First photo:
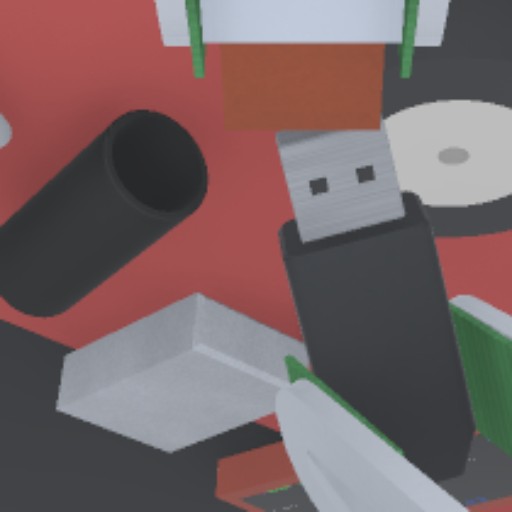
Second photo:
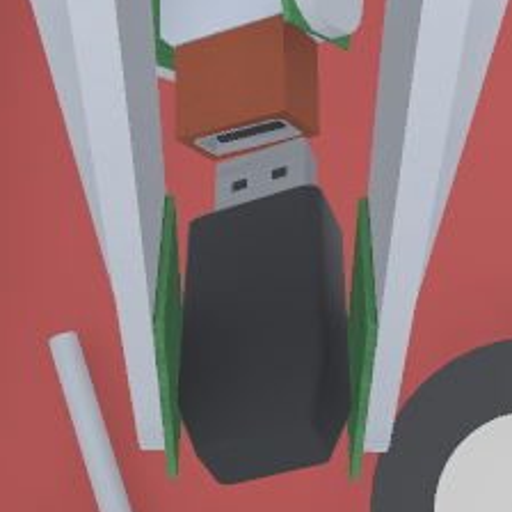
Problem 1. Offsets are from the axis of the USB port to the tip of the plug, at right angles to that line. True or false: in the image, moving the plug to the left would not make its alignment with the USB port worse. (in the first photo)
True
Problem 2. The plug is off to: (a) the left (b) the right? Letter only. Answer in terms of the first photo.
b
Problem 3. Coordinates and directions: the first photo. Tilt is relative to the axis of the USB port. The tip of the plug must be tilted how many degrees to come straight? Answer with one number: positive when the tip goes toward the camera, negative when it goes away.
+25°
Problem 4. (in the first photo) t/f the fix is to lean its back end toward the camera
false
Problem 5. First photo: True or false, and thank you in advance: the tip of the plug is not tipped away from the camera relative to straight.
False
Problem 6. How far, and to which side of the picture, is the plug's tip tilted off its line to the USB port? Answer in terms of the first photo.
13° to the left
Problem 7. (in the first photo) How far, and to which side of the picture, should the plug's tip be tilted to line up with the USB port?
13° to the right
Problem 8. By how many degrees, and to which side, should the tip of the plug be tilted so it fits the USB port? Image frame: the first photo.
13° to the right
